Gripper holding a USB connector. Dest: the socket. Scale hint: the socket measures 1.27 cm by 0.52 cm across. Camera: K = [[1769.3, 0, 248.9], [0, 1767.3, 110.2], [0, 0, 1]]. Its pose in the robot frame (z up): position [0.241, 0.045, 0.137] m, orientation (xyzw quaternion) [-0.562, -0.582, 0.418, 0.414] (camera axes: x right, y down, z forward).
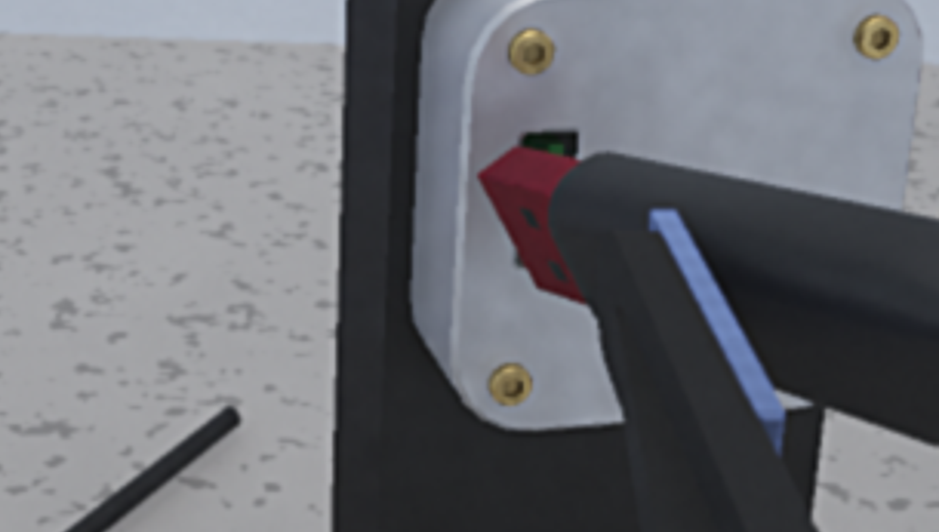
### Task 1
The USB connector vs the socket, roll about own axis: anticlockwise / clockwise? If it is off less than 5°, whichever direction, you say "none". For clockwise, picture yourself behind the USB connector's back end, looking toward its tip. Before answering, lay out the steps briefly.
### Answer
Across its tip, its midline runs from (505, 233) to (545, 202)
Matched to the socket, that would run from (502, 221) to (548, 214)
So it's rolled about 28° anticlockwise
Answer: anticlockwise
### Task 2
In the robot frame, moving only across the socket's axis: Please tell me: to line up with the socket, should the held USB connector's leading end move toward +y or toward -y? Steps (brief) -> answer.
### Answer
Move to the right ≈ 4.7 mm, along [-0.21, 0.98, 0.01]
Move toward the bottom of the picture ≈ 1.6 mm, along [0.00, 0.01, -1.00]
y: 4.7 × 0.98 + 1.6 × 0.01 = 4.6 mm
Answer: +y
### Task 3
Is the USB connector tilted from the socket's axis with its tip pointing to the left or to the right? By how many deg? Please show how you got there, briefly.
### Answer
Tip at (525, 217)
30 mm back along its center line: (768, 285)
If it were straight, that would be at (672, 377)
The difference has a component of 98.3 px to the right
At about 13.83 px/mm, that's 98.3 / 13.83 = 7.1 mm
Its back end leans asin(7.1 / 30) = 14° that way, so its tip points to the left
Answer: 14° left
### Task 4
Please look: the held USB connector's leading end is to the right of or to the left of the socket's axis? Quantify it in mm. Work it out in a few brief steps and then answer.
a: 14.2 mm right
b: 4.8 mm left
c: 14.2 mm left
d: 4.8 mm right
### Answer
Tip at (525, 217), socket at (546, 198)
Gap along the axis ≈ 7.8 mm
Pushed straight in, it lands at (495, 185)
Its miss has a component of 51.7 px to the left
Scale that way ≈ 10.88 px/mm
Offset = 51.7 / 10.88 = 4.8 mm
Answer: b
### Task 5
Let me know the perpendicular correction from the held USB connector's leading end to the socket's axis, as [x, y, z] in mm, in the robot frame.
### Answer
[-1.0, 4.7, -1.5]
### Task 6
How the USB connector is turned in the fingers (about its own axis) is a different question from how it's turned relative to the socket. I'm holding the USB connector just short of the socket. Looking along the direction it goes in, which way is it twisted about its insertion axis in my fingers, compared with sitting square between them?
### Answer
Counterclockwise
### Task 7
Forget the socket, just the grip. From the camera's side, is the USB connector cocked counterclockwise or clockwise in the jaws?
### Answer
counterclockwise
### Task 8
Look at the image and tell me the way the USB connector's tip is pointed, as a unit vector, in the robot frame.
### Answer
[-0.88, -0.43, -0.19]
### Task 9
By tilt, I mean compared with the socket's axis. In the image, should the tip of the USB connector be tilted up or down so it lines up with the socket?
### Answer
up
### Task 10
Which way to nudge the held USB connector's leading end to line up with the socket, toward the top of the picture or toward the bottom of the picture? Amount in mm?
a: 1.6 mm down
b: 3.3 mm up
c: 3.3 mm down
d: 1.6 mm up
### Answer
a
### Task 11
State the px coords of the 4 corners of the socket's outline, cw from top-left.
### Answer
(522, 132), (579, 129), (569, 263), (514, 267)
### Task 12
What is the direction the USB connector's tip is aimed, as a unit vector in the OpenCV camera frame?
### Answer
[-0.41, -0.10, 0.91]
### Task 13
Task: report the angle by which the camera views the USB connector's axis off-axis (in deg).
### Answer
34
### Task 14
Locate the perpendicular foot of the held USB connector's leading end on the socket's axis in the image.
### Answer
(578, 231)
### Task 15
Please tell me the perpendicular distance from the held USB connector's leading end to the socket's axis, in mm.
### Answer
5.0
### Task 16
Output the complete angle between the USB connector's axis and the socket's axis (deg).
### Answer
18
